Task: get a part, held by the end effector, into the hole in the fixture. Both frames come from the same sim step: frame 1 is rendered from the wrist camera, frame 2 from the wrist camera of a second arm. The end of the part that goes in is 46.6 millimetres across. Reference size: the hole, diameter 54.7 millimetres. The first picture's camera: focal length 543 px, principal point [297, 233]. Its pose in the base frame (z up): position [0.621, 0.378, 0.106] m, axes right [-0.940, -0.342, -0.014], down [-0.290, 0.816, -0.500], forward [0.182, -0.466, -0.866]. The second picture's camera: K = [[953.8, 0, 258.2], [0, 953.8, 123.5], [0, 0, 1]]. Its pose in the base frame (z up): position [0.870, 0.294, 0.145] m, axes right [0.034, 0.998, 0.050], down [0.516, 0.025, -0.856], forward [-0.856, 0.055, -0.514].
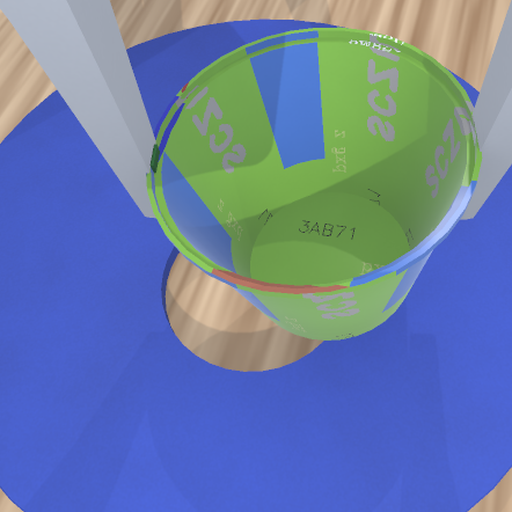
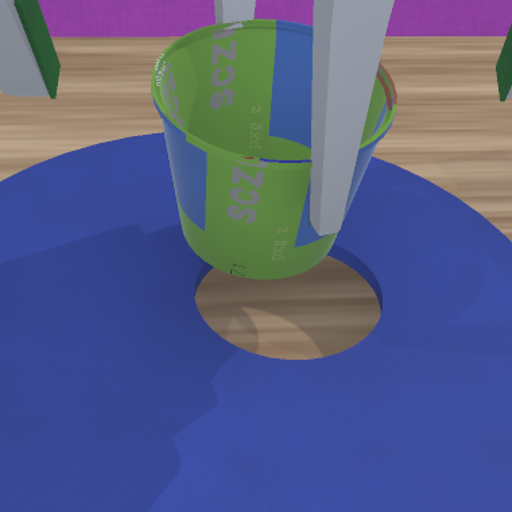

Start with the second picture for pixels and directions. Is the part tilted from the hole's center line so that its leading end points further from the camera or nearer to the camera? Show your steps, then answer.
Leading end at [258, 222]
50 mm back along its center line: [274, 87]
If it were straight, that would be at [267, 76]
The difference has a component of 9.8 px nearer to the camera
At about 1.75 px/mm, that's 9.8 / 1.75 = 5.6 mm
Its tail end leans asin(5.6 / 50) = 6° that way, so its leading end points further from the camera
=> Further

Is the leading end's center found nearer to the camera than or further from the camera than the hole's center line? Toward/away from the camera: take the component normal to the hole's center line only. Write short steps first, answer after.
The second picture: leading end at [258, 222], hole at [288, 291]
The first picture: leading end at [329, 260], hole at [254, 279]
Let g be the gap along the axis, d the offset away from the second picture's camera, and s the offset to the right in the second picture
s ≈ -10.3 mm
In the second picture it looks 19.5 mm out along the axis: 0.76 g + 0.65 d + 0.02 s = 19.5
In the first picture it looks 1.2 mm out along the axis: 0.43 g - 0.55 d - 0.71 s = 1.2
Solving: g = 9.8 mm, d = 18.8 mm
=> Further

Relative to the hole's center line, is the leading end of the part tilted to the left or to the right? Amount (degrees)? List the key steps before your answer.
Leading end at [258, 222]
50 mm back along its center line: [274, 87]
If it were straight, that would be at [267, 76]
The difference has a component of 7.7 px to the right
At about 3.67 px/mm, that's 7.7 / 3.67 = 2.1 mm
Its tail end leans asin(2.1 / 50) = 2° that way, so its leading end points to the left
=> Left, 2°
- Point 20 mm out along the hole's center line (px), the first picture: [248, 246]
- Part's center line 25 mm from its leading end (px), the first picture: [320, 211]
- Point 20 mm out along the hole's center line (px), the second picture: [293, 236]
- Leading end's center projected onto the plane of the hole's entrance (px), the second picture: [257, 247]
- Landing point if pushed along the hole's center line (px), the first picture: [328, 275]

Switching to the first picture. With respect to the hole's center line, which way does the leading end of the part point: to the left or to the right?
Right

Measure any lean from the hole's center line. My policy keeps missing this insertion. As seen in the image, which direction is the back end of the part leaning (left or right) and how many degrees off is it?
Left, 7 degrees

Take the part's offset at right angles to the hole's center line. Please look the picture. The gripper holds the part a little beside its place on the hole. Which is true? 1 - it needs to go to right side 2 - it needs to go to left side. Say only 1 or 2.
2

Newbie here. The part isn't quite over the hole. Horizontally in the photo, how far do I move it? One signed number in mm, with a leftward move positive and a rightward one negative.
+21.6 mm
